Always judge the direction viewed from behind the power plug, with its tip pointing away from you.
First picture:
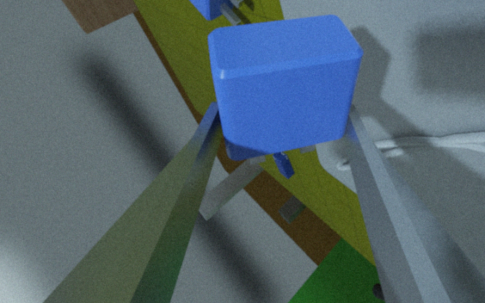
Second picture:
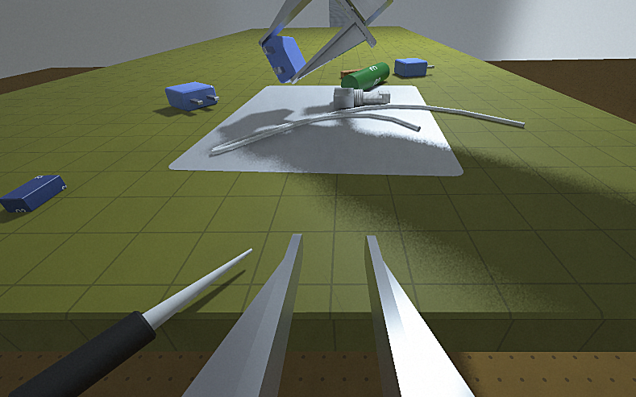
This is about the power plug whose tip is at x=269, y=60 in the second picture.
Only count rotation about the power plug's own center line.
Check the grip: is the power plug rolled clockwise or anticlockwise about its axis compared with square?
Anticlockwise
